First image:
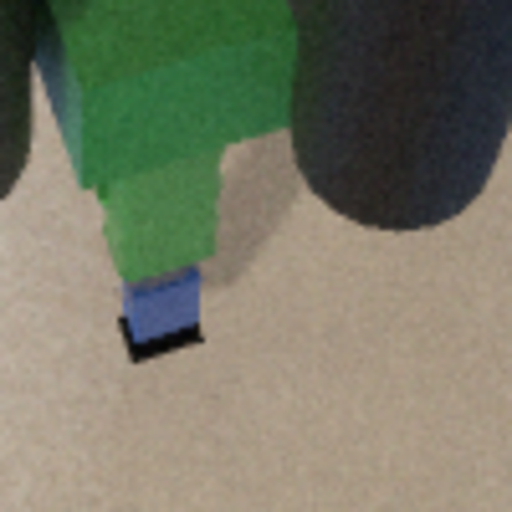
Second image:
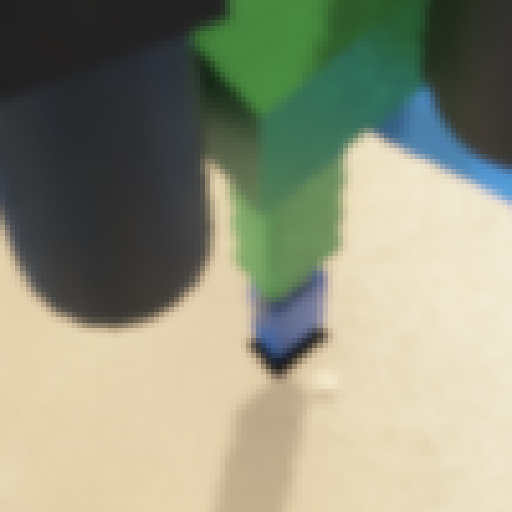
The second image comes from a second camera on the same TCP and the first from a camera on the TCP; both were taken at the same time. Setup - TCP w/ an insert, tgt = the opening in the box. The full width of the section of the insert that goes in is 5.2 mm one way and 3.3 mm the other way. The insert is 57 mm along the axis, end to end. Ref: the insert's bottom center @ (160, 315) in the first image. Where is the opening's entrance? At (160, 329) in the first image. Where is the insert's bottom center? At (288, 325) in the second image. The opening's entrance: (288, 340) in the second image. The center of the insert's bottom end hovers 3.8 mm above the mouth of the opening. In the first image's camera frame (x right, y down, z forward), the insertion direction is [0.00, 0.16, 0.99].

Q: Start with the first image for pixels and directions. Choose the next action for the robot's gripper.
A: It's lined up and straight, so slide it straight in.

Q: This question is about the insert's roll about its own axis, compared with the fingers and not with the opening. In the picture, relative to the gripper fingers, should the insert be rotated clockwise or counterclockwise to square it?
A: It should be rotated clockwise.

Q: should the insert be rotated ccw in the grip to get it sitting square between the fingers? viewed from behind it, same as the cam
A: no

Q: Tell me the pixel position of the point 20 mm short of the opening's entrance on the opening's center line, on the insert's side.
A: (160, 245)

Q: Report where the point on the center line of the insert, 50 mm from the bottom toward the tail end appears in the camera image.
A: (160, 40)

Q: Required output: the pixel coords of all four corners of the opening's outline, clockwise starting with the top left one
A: (117, 318), (187, 295), (203, 340), (133, 363)

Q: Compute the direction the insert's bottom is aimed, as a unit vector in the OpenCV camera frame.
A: [0.00, 0.17, 0.99]

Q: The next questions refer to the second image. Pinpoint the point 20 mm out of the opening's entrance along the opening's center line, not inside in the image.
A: (287, 255)

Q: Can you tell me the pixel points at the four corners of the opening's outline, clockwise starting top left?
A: (246, 344), (299, 301), (330, 336), (276, 379)

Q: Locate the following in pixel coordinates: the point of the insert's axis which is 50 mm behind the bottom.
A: (287, 49)

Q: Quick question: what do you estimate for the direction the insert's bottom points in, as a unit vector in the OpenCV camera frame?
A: [0.00, 0.17, 0.99]

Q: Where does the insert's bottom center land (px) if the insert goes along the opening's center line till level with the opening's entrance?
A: (288, 340)

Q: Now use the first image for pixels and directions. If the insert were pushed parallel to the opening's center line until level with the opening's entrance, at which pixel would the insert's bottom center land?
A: (160, 329)
